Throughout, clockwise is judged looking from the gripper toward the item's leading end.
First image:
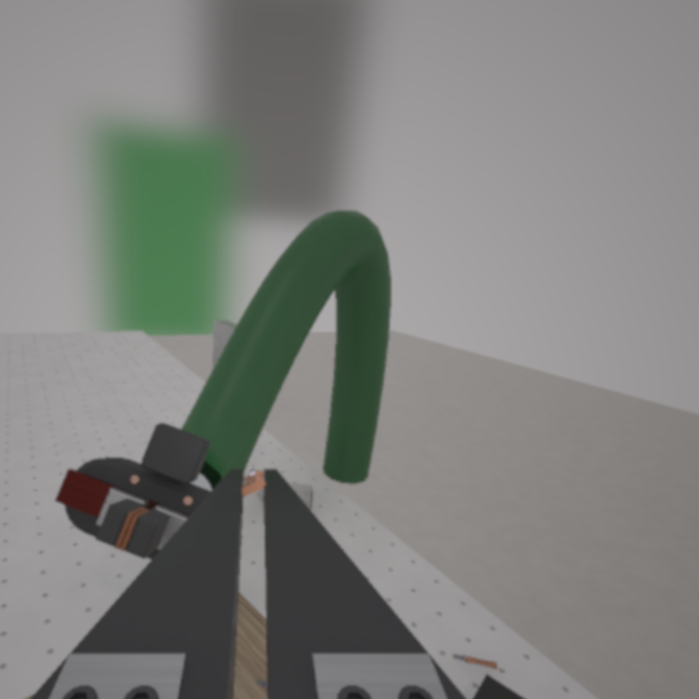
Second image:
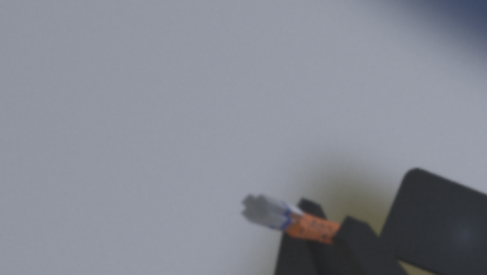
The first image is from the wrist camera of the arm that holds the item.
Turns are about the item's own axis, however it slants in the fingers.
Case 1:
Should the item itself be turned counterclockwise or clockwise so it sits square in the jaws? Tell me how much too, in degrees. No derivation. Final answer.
Clockwise, 24 deg

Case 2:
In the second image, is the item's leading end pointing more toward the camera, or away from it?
Toward

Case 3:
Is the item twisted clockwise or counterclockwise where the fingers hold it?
Counterclockwise
